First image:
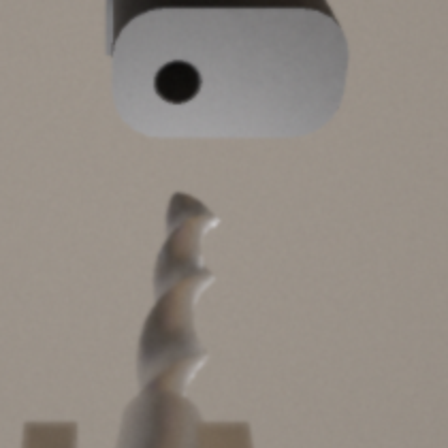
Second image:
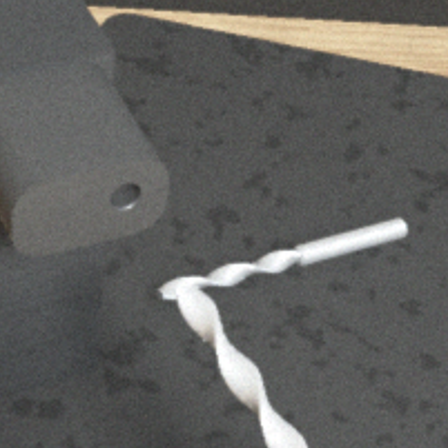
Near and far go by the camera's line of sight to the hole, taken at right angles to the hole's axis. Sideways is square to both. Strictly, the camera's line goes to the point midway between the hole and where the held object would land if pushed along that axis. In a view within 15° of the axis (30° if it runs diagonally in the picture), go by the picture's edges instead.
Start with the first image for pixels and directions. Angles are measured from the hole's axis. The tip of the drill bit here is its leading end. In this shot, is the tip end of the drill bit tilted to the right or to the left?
It's tilted to the right.
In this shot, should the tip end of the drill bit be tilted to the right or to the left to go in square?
It should be tilted to the left.
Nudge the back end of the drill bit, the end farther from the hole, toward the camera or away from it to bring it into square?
Away from it
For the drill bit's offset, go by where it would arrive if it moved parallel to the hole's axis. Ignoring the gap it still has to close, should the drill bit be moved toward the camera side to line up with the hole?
Yes
